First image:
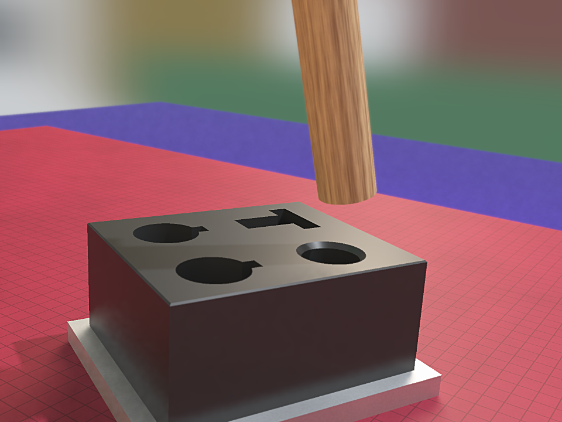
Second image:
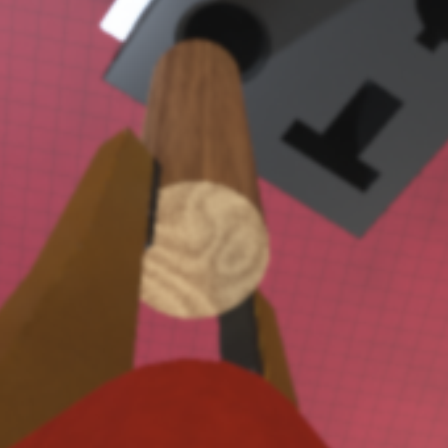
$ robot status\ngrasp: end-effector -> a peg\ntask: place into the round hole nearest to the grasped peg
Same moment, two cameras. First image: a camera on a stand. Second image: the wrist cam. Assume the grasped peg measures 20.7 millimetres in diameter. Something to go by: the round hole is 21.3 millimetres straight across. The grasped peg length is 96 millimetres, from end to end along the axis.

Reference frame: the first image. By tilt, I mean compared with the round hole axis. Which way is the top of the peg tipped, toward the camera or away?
toward
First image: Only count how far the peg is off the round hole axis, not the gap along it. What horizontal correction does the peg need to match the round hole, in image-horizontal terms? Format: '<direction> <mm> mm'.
left 4.0 mm
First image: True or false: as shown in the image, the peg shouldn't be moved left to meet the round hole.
False
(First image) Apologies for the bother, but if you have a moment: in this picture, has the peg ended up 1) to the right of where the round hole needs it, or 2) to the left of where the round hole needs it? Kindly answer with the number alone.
1
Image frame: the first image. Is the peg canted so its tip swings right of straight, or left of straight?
Right
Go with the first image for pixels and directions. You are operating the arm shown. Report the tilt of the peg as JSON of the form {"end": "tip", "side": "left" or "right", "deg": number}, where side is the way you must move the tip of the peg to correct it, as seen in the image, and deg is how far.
{"end": "tip", "side": "left", "deg": 11}
